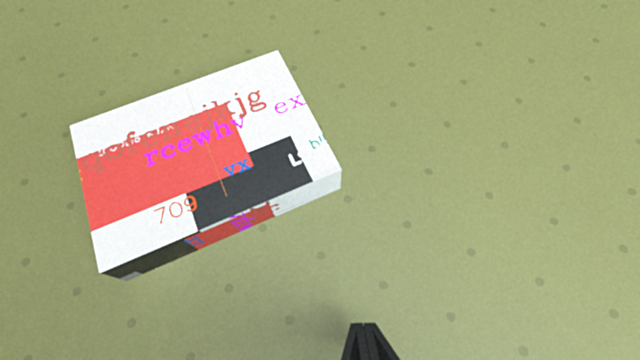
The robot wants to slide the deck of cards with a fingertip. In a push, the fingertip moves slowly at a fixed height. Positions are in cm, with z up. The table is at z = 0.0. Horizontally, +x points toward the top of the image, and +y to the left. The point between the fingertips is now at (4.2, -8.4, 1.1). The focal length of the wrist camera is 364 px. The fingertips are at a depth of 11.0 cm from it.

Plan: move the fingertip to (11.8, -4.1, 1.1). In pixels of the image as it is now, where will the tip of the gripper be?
(242, 129)

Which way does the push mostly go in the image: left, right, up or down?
up

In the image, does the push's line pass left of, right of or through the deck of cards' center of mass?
Right of it

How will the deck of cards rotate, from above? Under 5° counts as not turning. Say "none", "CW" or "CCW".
CCW
